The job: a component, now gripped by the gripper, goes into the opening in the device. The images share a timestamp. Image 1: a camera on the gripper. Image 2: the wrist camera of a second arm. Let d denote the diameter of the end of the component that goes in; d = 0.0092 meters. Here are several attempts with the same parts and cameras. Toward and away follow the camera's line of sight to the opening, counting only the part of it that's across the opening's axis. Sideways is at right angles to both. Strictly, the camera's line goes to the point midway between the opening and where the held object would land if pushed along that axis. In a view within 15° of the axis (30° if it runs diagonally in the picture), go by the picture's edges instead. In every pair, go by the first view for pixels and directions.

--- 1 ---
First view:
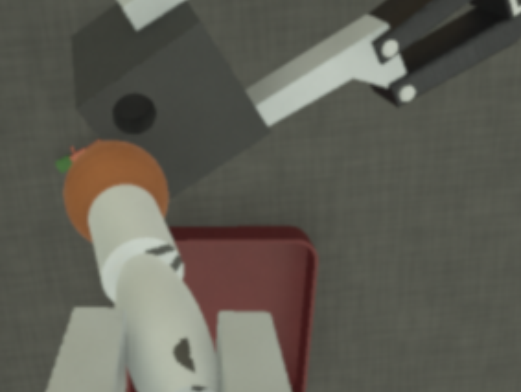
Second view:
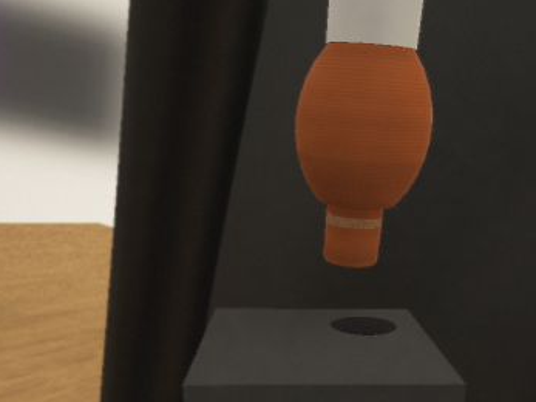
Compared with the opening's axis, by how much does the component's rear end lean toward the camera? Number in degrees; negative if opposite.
5

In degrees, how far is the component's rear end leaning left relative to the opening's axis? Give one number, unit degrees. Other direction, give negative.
-4
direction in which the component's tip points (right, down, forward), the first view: [-0.21, -0.42, 0.88]

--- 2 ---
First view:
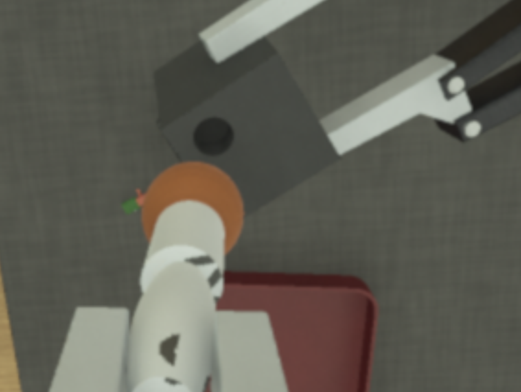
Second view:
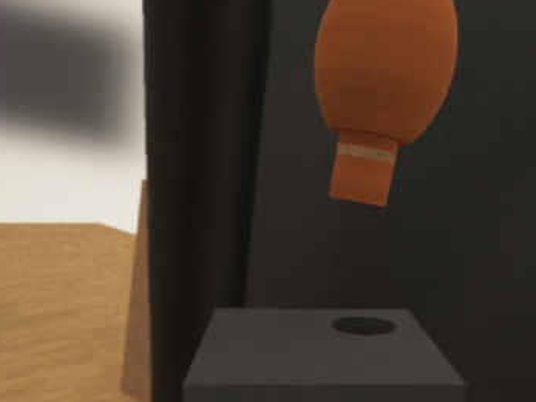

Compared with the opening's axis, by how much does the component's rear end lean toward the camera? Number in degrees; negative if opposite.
8

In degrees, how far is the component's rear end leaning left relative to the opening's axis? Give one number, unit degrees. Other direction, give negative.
6
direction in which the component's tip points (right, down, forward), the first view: [0.08, -0.35, 0.93]

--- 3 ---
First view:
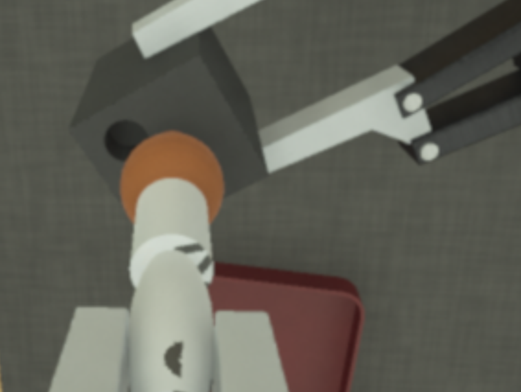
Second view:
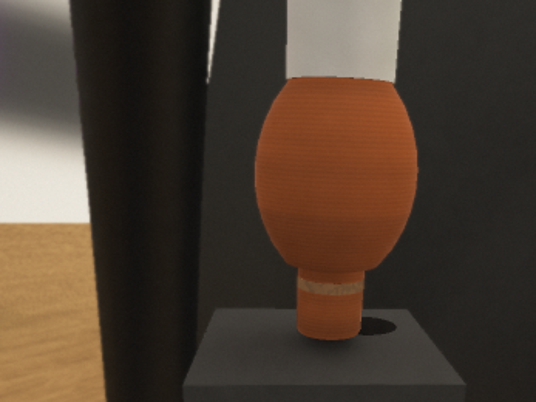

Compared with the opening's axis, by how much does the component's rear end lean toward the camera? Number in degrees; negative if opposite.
2

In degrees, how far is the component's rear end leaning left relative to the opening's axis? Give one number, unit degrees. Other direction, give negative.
-1
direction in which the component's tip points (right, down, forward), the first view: [0.00, -0.46, 0.89]

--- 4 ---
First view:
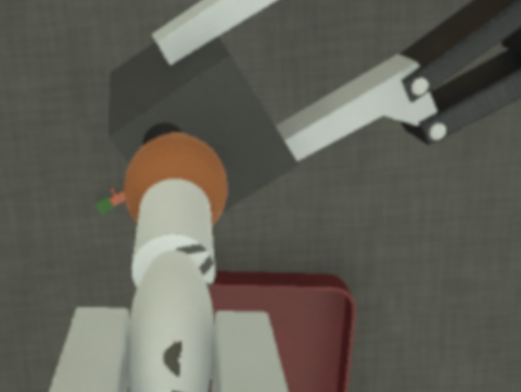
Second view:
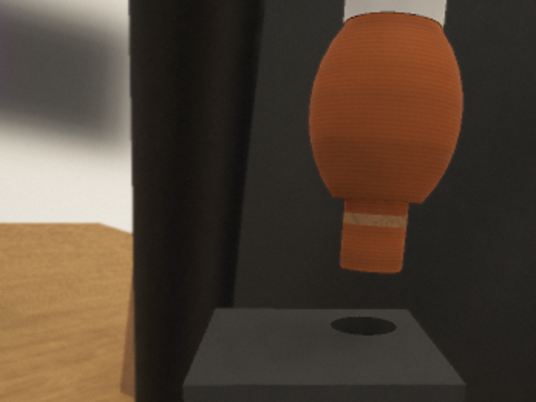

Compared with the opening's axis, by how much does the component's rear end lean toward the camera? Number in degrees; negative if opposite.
1

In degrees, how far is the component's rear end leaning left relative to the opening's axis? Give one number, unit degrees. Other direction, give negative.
5
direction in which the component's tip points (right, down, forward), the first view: [0.01, -0.45, 0.89]

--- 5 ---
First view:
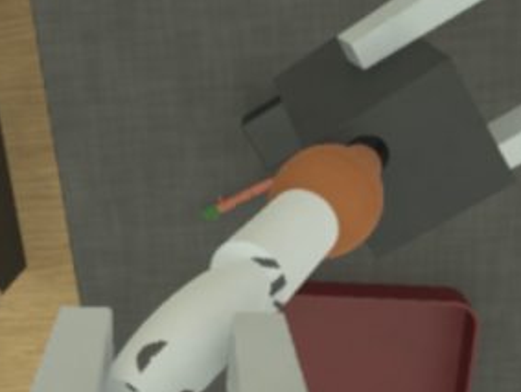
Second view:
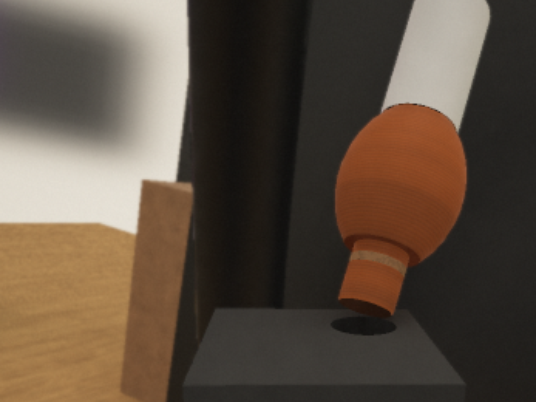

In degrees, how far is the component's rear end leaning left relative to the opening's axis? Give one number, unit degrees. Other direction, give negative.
26
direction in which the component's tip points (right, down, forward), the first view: [0.53, -0.40, 0.75]

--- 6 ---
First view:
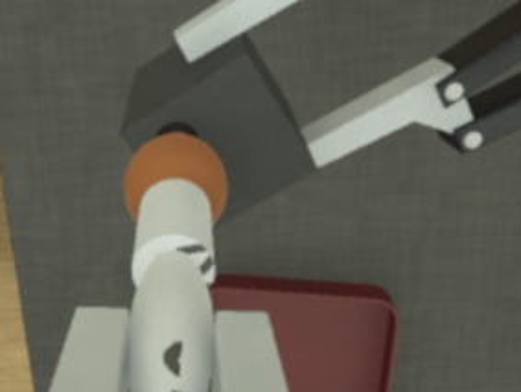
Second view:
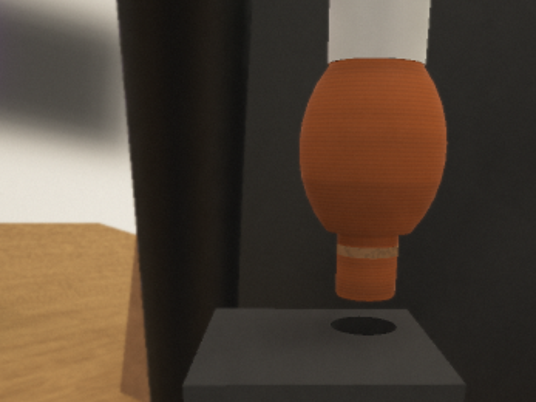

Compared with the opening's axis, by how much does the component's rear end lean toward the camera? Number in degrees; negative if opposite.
0

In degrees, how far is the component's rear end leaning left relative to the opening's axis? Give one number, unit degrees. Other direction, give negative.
0
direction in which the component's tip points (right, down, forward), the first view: [0.01, -0.45, 0.89]
